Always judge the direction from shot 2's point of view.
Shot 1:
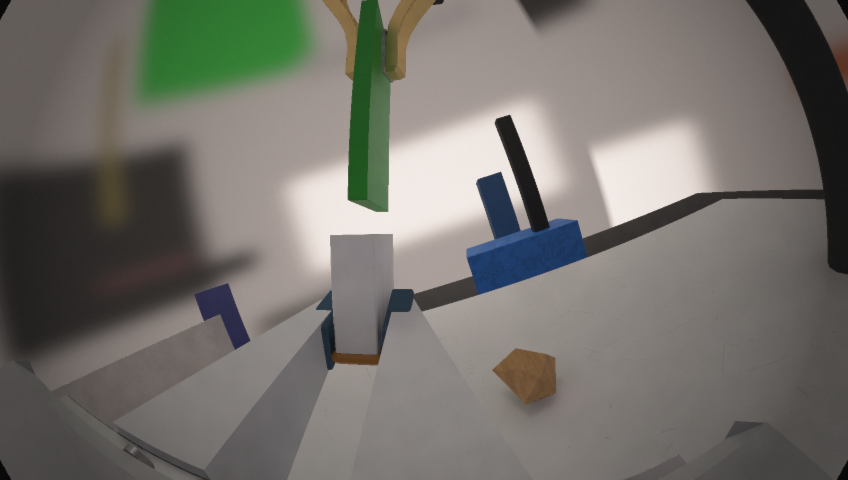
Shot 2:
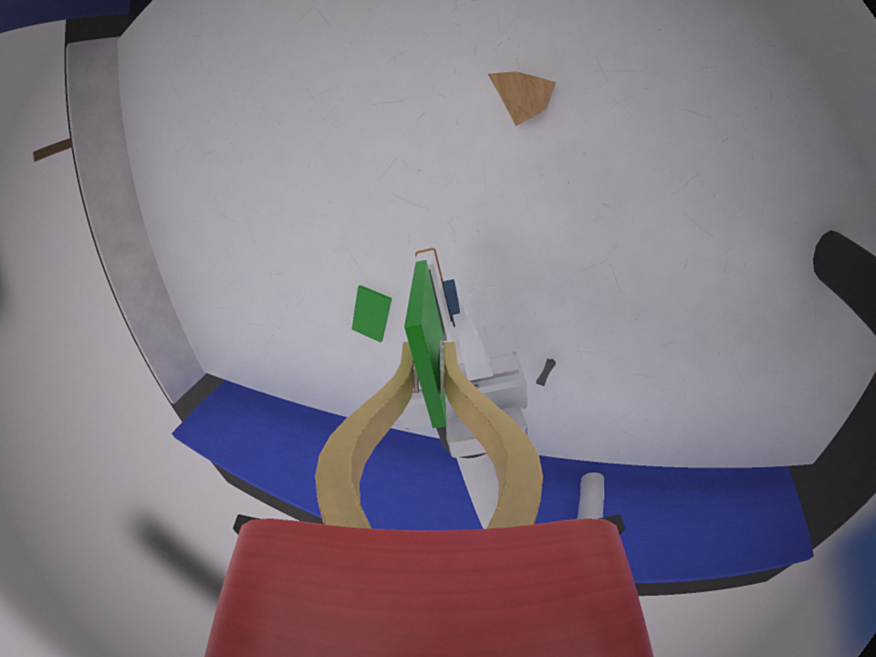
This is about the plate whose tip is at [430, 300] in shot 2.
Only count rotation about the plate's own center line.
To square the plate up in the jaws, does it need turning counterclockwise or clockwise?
clockwise

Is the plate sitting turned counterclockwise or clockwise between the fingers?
counterclockwise
